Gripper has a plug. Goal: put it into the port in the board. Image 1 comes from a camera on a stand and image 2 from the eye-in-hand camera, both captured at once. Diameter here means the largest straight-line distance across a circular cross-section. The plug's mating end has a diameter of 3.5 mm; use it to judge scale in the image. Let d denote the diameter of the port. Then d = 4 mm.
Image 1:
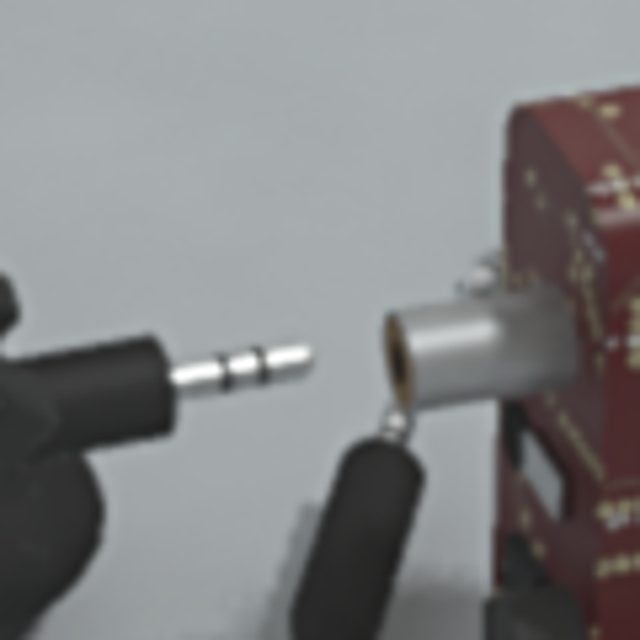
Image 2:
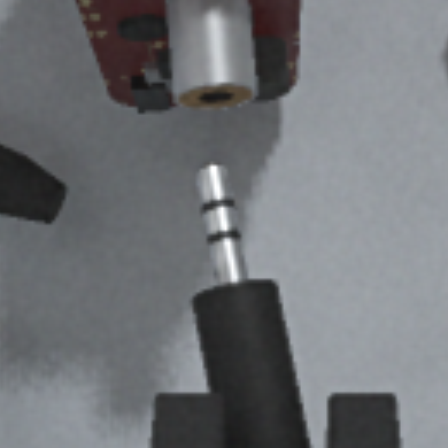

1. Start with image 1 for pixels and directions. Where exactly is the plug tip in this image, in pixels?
(306, 358)
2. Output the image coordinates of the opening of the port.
(398, 362)
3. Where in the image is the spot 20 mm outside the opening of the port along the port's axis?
(180, 398)
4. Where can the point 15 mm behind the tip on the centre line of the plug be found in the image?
(147, 387)
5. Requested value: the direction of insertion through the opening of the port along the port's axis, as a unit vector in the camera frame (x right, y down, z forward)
[0.96, -0.13, 0.26]
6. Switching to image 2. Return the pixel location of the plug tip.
(210, 166)
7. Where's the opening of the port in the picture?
(215, 96)
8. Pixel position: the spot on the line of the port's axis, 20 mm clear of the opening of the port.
(231, 275)
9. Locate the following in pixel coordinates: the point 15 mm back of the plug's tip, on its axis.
(236, 300)
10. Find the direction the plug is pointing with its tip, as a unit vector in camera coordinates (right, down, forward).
[-0.19, -0.91, 0.37]
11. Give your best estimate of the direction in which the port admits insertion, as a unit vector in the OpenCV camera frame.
[-0.10, -0.94, 0.34]
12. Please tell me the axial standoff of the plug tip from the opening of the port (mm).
8.1
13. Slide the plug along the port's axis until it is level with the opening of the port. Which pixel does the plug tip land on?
(203, 94)
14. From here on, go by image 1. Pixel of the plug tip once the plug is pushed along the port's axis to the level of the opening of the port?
(394, 344)
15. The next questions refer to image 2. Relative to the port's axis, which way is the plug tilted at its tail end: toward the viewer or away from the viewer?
toward
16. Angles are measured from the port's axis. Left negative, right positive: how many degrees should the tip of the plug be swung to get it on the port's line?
6°
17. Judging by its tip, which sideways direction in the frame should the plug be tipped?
Right
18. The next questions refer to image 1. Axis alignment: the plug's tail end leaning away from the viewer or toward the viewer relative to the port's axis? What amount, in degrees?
6° toward
